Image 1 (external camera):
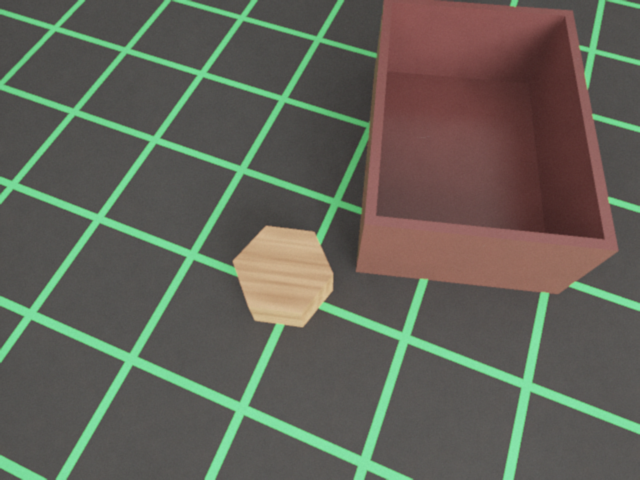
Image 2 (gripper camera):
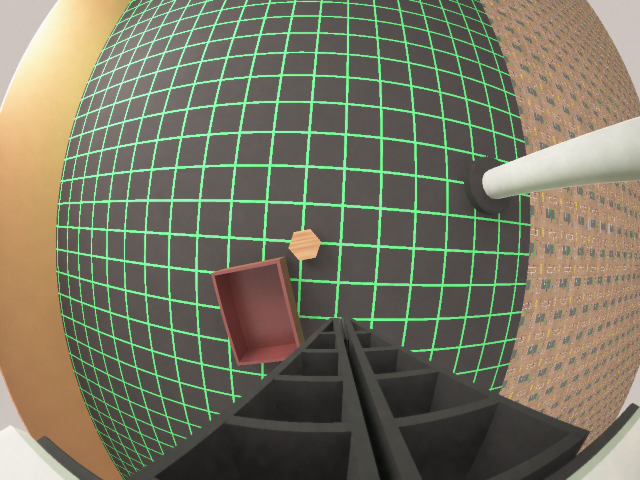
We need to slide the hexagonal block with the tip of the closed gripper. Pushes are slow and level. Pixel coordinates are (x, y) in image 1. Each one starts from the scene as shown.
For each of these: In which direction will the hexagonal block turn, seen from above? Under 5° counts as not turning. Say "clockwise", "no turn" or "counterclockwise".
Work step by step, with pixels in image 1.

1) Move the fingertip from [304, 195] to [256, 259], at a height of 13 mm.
Center of mass: [284, 276]
Looking along the push, its line passes 14 mm right of the center of mass.
Pushing on the right turns it counterclockwise.
Answer: counterclockwise

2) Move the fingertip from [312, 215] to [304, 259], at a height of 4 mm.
Center of mass: [284, 276]
Looking along the push, its line passes 7 mm left of the center of mass.
Pushing on the left turns it clockwise.
Answer: clockwise

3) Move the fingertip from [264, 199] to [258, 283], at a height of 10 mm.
Center of mass: [284, 276]
Looking along the push, its line passes 11 mm right of the center of mass.
Pushing on the right turns it counterclockwise.
Answer: counterclockwise

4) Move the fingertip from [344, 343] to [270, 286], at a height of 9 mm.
Center of mass: [284, 276]
Looking along the push, its line passes 7 mm left of the center of mass.
Pushing on the left turns it clockwise.
Answer: clockwise

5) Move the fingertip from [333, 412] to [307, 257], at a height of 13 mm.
Center of mass: [284, 276]
Looking along the push, its line passes 11 mm right of the center of mass.
Pushing on the right turns it counterclockwise.
Answer: counterclockwise

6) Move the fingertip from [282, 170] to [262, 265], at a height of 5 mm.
Center of mass: [284, 276]
Looking along the push, its line passes 11 mm right of the center of mass.
Pushing on the right turns it counterclockwise.
Answer: counterclockwise
